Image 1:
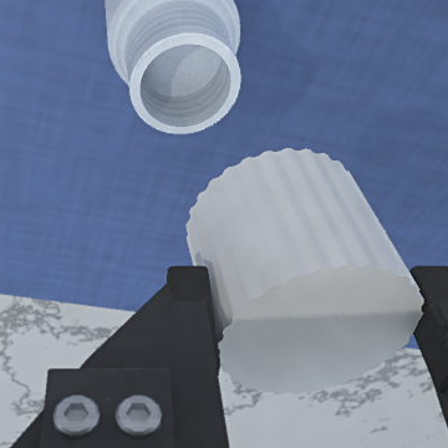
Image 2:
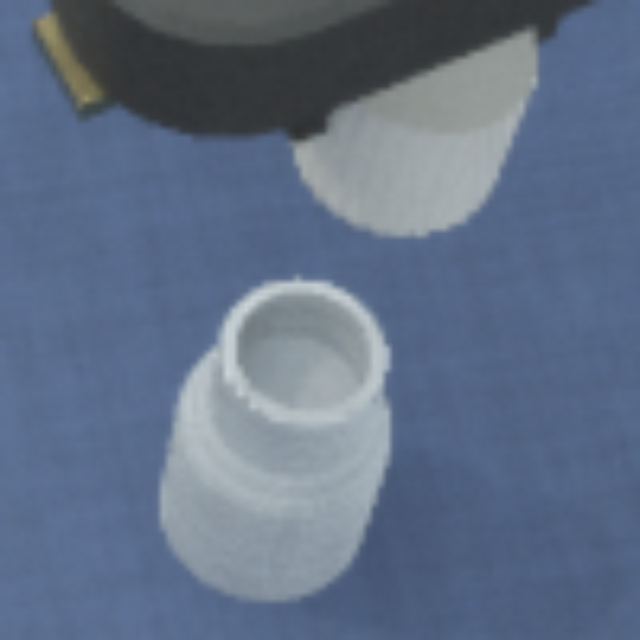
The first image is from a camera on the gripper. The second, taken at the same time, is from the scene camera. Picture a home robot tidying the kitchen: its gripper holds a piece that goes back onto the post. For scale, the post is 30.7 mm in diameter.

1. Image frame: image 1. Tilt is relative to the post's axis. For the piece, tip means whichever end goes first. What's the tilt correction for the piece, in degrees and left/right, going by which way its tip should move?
3.0° right

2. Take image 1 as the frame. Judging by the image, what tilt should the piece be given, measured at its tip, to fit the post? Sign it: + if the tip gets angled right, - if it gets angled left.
3.0°

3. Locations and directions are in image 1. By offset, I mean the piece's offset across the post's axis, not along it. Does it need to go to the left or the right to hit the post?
left

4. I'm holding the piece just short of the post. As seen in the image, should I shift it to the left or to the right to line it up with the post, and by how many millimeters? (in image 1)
To the left, 11 mm

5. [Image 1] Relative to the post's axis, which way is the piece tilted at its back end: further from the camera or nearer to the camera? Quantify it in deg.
further, 1.1°
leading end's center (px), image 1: (270, 219)
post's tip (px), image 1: (185, 87)
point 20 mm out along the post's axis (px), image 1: (194, 128)
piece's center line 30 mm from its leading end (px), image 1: (318, 335)
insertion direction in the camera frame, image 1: [-0.05, -0.71, 0.70]
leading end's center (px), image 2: (394, 148)
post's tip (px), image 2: (303, 350)
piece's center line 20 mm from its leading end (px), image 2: (418, 81)
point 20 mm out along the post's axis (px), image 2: (318, 295)
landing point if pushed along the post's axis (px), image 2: (346, 318)
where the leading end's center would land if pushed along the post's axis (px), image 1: (224, 77)

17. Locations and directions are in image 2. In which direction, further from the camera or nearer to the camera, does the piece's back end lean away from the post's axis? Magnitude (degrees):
further, 2.1°

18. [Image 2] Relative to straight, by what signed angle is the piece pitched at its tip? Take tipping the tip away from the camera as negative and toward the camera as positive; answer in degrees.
+2.1°
